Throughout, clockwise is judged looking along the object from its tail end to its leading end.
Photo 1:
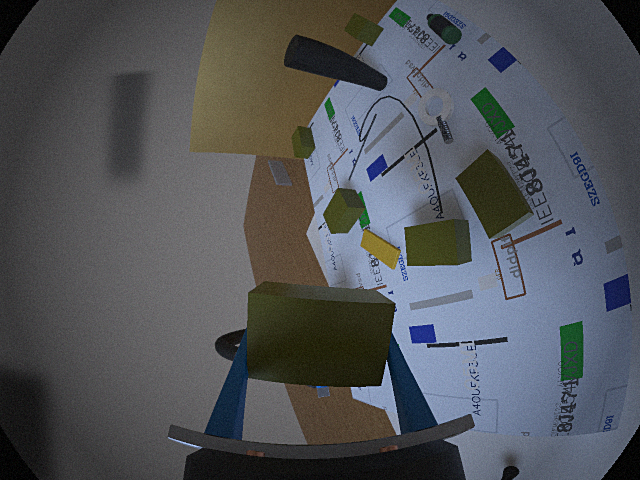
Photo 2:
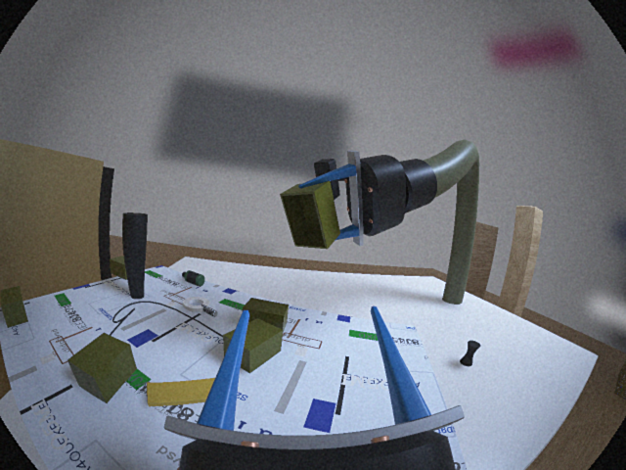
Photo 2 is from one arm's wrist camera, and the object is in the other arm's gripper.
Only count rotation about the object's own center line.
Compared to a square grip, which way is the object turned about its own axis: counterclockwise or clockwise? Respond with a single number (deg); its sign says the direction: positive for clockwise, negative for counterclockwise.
7
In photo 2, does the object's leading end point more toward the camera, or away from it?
Toward
